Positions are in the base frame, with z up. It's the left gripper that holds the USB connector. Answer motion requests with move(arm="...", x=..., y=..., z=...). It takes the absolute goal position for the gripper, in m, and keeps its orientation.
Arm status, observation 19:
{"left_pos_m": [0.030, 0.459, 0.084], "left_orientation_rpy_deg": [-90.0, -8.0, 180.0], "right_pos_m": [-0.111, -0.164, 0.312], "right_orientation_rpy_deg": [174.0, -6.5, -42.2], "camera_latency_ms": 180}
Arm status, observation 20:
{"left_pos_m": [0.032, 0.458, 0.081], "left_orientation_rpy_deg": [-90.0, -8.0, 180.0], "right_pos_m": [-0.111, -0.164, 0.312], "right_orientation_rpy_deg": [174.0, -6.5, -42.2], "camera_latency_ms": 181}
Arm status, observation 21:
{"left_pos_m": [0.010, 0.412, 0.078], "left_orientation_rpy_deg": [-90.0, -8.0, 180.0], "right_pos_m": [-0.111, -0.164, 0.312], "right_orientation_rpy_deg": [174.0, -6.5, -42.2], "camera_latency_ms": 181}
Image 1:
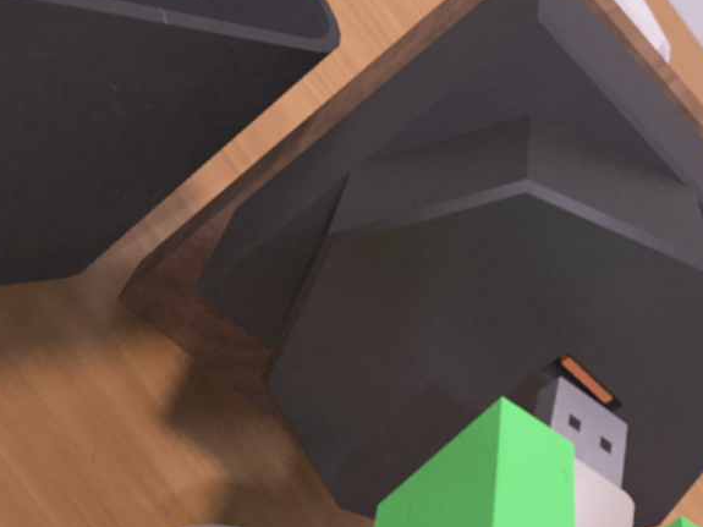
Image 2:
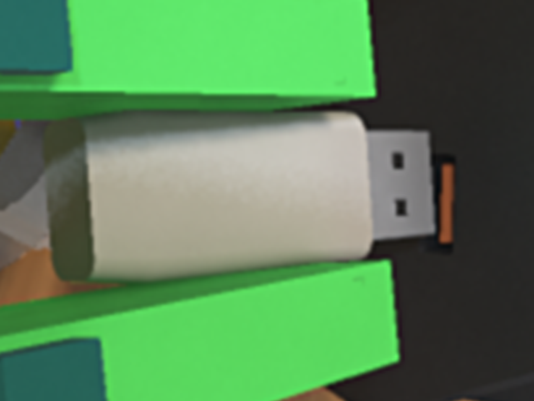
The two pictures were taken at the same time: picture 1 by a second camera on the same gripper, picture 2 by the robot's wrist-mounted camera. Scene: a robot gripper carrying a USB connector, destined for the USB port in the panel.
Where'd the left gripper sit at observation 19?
[0.030, 0.459, 0.084]
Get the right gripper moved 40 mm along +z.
move(arm="right", x=-0.111, y=-0.164, z=0.352)
